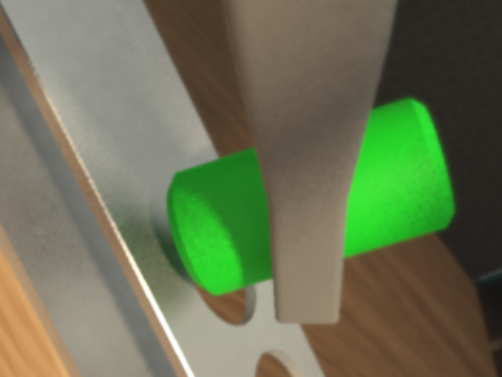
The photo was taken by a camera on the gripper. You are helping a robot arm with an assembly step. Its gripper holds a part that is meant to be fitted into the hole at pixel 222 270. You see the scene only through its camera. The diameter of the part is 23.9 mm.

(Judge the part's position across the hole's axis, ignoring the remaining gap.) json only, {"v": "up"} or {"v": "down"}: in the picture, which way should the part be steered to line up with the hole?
{"v": "down"}

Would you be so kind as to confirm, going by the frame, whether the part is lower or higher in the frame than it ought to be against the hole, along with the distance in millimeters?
Higher, 8.7 mm

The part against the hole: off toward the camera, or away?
toward the camera

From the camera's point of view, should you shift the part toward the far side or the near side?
The far side

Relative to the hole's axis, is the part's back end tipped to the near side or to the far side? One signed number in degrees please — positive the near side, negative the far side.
-15.0

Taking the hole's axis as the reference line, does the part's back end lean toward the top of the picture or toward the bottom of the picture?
Down

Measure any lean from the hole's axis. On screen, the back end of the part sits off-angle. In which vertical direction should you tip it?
Up
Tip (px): (189, 236)
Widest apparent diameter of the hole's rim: 118 px
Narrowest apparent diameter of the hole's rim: 58 px
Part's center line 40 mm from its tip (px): (396, 172)
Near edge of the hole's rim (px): (194, 285)
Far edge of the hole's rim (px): (246, 257)
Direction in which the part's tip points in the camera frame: [-0.95, 0.28, 0.11]
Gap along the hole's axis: 5.2 mm
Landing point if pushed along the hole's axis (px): (168, 246)
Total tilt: 16.7 deg
